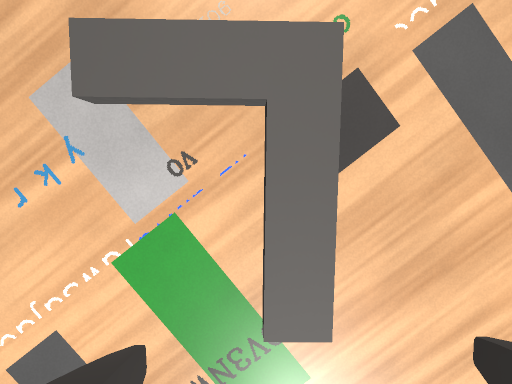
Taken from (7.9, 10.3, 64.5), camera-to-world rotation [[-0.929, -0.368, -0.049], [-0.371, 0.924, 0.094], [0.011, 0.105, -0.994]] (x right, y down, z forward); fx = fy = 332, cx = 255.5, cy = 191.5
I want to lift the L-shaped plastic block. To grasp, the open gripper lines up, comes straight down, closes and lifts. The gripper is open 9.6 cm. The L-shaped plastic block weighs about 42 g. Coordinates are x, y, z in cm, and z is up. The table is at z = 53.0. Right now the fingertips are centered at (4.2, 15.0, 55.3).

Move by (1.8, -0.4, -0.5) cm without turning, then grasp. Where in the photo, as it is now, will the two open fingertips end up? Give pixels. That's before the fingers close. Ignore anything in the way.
(100, 317) and (416, 309)

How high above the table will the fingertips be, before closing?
1.8 cm

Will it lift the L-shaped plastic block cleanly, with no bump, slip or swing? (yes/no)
no

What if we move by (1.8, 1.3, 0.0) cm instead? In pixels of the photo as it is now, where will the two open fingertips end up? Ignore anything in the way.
(73, 376) and (400, 368)
